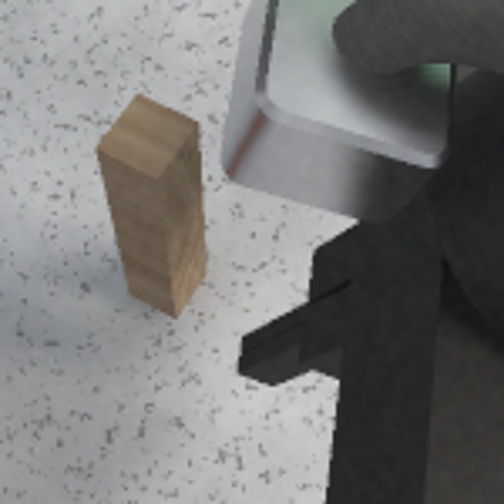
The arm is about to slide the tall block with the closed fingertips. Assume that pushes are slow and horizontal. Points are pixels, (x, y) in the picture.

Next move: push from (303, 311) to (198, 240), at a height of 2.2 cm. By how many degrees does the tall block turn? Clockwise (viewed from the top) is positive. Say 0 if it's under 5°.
-25
